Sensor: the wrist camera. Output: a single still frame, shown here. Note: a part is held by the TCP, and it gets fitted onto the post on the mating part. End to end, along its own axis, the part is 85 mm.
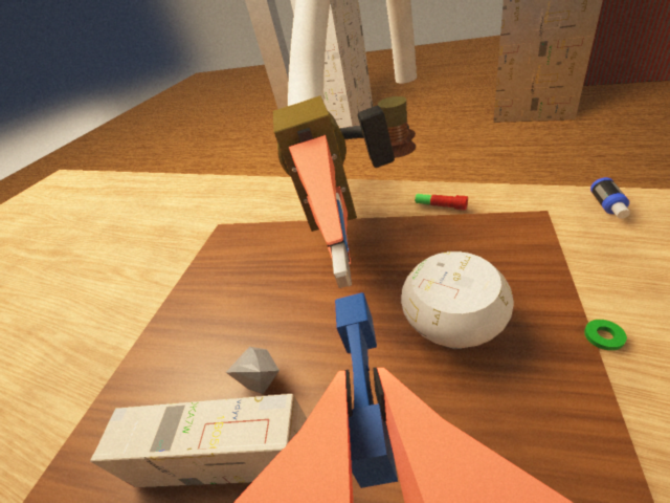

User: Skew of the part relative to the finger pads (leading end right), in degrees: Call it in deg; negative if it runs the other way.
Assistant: 0

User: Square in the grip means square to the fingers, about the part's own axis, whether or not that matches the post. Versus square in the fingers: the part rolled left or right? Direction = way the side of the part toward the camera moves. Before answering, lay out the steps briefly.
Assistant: Across its leading end, its midline runs from (339,312) to (368,305)
Square in the fingers, that would run from (339,310) to (368,307)
So it's rolled about 12° left
=> left

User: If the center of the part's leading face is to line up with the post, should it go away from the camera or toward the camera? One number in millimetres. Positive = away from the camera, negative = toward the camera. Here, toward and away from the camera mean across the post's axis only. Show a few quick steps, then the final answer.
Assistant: Leading end at (354,309), post at (343,281)
Gap along the axis ≈ 25.7 mm
Pushed straight on, it lands at (349,277)
Its miss has a component of 3.3 px toward the camera
Scale that way ≈ 1.19 px/mm
Offset = 3.3 / 1.19 = 2.8 mm
=> 2.8

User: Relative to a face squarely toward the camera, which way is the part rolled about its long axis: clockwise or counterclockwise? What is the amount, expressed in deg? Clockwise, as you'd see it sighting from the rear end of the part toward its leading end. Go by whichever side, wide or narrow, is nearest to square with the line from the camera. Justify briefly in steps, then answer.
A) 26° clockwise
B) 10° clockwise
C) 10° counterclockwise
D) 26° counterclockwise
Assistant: Across its leading end, its midline runs from (339,312) to (368,305)
Square to the camera, that would run from (339,310) to (368,307)
So it's rolled about 10° counterclockwise
=> C

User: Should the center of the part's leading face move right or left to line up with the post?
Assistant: left

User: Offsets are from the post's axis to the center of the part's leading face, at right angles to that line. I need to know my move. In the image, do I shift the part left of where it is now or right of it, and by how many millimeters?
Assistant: Left of it, 4.2 mm

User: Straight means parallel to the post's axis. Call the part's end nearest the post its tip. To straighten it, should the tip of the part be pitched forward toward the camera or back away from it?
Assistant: The tip should be pitched forward toward the camera.

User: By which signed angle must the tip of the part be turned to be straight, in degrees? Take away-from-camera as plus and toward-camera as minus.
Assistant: -5°

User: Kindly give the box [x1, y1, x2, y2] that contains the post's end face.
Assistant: [335, 274, 350, 289]

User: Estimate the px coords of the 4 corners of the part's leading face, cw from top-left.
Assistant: (334,299), (363,291), (372,318), (344,325)

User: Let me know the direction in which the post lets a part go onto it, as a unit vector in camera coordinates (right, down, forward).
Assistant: [-0.06, -0.62, 0.78]

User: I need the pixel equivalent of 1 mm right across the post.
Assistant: 1.6

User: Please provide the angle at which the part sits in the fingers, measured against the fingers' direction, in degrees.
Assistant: 31°

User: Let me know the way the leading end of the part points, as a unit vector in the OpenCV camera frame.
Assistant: [-0.04, -0.56, 0.83]

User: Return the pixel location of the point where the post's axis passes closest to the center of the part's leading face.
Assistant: (346,313)

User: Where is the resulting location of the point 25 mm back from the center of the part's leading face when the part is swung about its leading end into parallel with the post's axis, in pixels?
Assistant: (359,346)

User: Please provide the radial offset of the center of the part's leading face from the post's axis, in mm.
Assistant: 5.0 mm
